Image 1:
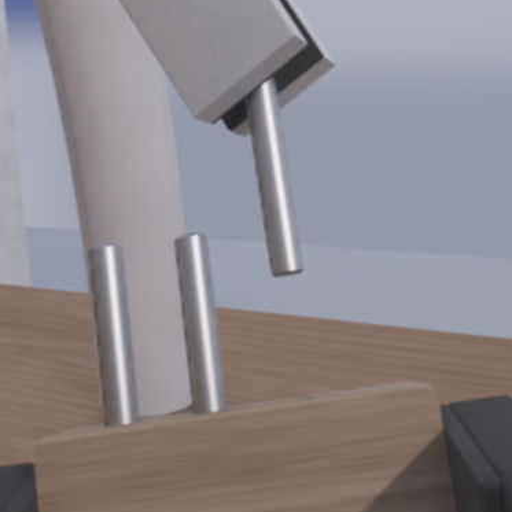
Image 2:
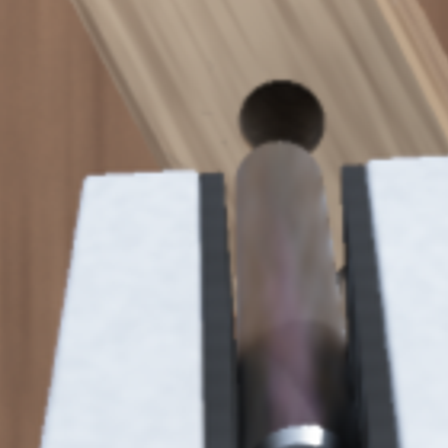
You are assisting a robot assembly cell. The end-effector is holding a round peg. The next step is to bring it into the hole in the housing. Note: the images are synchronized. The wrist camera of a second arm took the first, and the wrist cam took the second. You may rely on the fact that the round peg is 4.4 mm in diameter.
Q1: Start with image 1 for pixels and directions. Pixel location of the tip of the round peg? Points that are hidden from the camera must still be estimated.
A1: [287, 275]
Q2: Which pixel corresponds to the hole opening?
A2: [296, 398]
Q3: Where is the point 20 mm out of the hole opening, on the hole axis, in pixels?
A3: [277, 249]
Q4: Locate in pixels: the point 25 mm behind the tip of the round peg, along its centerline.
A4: [260, 94]
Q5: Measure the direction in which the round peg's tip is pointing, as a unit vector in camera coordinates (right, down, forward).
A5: [0.15, 0.98, -0.11]
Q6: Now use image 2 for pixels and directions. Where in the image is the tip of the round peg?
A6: [278, 182]
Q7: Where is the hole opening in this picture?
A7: [281, 122]
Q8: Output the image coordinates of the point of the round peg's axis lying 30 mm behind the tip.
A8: [296, 406]
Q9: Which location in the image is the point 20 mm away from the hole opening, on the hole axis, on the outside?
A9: [273, 228]
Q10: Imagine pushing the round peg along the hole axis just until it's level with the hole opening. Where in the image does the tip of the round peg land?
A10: [285, 101]
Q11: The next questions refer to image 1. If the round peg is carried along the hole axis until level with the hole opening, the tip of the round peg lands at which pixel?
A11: [304, 398]
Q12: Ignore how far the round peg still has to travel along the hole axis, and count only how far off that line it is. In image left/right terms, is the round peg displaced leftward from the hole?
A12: No
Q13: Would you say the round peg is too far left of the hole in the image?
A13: No
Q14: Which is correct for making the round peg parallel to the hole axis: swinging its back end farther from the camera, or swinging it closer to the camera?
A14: Farther
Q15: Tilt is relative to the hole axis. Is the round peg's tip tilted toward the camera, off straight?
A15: No.
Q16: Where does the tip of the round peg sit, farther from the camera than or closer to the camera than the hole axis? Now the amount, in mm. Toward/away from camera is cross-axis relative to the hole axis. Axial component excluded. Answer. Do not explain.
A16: Closer, 1 mm
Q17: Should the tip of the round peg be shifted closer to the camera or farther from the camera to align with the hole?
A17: Farther
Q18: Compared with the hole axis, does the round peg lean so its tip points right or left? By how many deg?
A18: Right, 1°
